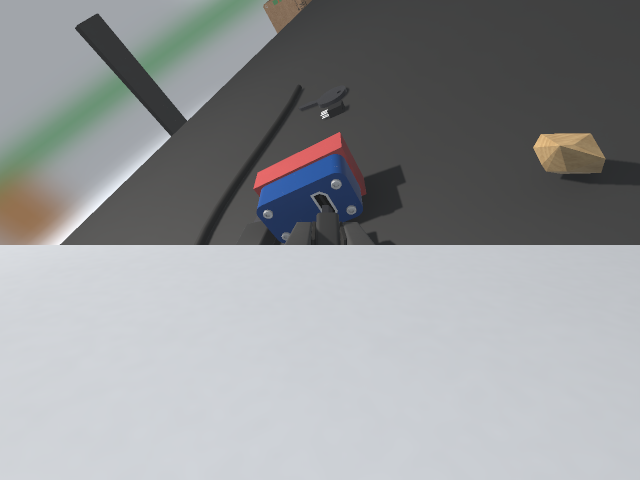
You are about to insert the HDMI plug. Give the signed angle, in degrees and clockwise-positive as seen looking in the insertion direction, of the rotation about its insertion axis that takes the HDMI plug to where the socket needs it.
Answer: -28°

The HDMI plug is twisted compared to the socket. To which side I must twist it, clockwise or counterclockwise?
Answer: Counterclockwise
